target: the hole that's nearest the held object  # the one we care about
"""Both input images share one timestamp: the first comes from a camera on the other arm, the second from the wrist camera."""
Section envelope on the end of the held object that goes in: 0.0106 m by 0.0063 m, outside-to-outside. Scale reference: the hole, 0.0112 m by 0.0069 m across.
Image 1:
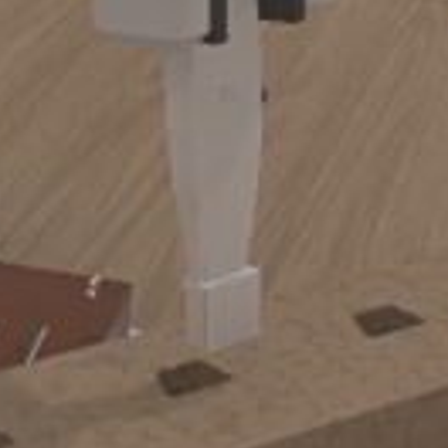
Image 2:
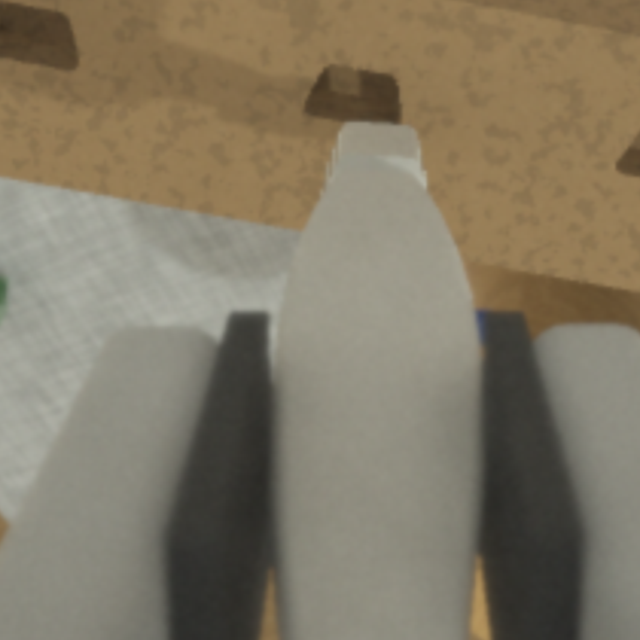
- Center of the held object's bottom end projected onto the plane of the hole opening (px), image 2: (379, 118)
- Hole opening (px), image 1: (189, 376)
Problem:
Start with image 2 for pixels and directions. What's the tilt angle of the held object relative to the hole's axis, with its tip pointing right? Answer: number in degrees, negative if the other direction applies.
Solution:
-1
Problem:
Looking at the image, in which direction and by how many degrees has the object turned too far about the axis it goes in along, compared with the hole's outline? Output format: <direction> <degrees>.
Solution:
counterclockwise 7
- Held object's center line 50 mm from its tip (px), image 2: (375, 512)
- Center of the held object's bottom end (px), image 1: (219, 338)
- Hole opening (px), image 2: (356, 97)
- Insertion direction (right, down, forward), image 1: [-0.03, 0.78, 0.62]
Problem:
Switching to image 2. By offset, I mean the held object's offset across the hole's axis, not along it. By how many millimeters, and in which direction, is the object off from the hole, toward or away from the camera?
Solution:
2.4 mm away from the camera
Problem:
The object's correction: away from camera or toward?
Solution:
Toward the camera.
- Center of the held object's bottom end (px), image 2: (377, 150)
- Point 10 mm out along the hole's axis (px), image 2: (350, 147)
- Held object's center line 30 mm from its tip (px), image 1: (214, 125)
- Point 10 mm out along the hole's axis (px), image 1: (196, 315)
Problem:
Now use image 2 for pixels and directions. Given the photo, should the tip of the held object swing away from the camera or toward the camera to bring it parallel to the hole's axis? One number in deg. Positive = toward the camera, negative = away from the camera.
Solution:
12
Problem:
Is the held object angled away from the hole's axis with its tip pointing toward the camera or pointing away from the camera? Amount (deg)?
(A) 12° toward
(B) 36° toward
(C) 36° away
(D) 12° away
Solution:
D
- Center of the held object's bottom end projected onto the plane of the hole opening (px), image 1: (215, 378)
